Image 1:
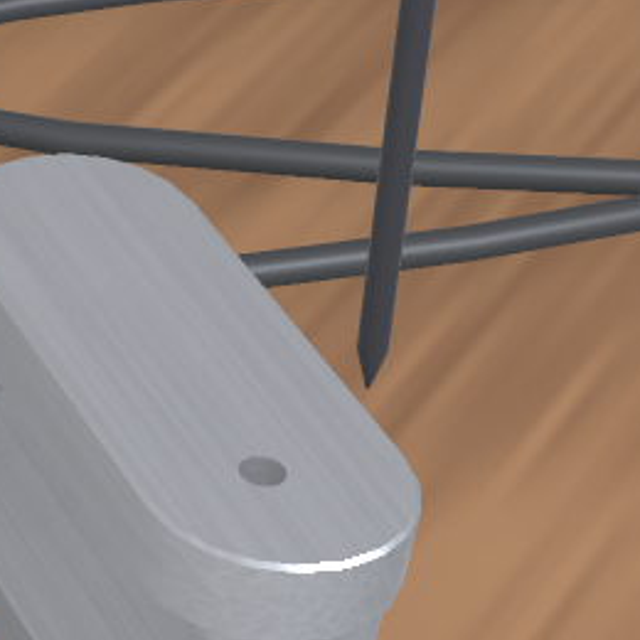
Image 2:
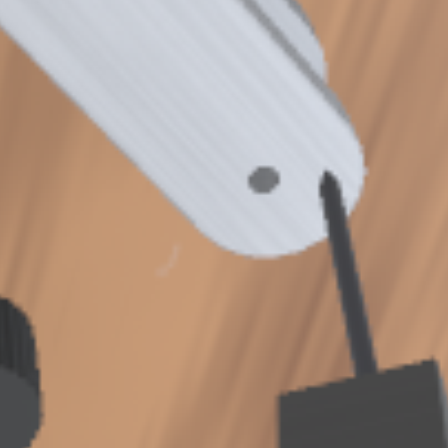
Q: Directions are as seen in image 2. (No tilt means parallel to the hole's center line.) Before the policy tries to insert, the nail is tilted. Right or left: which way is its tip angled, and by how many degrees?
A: Right, 5 degrees
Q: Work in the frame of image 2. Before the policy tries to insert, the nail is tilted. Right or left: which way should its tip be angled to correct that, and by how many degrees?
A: Left, 5 degrees
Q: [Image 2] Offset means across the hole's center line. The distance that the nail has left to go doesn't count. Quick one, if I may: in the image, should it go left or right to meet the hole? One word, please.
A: left
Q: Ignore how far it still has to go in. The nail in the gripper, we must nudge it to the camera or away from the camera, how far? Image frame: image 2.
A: Away from the camera, 2.4 mm.
